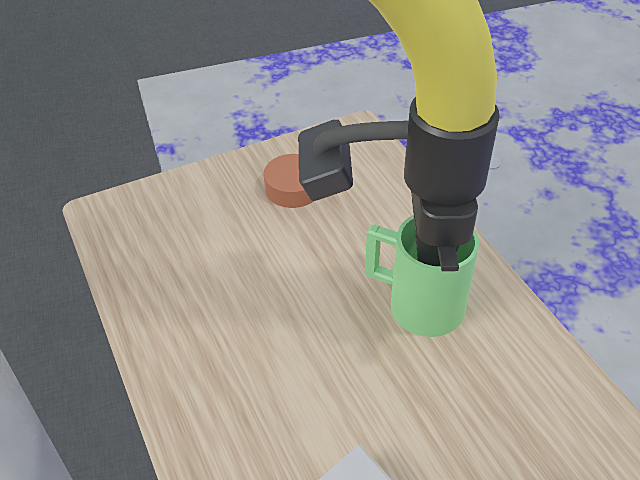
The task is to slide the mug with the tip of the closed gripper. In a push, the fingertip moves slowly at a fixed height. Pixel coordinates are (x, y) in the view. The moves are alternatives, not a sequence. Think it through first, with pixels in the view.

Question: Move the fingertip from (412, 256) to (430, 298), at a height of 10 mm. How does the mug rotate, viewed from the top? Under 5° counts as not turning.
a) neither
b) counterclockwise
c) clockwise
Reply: Center of mass: (425, 276)
Looking along the push, its line passes 7 mm left of the center of mass.
Pushing on the left turns it clockwise.
Answer: c

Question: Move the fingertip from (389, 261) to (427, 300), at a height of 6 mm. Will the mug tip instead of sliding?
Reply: Center of mass: (425, 276)
The push is 6 mm up, and the edge of the base is 39 mm past the center of mass.
Tipping takes table friction over about 6.5, and most tables have less.
Answer: No.
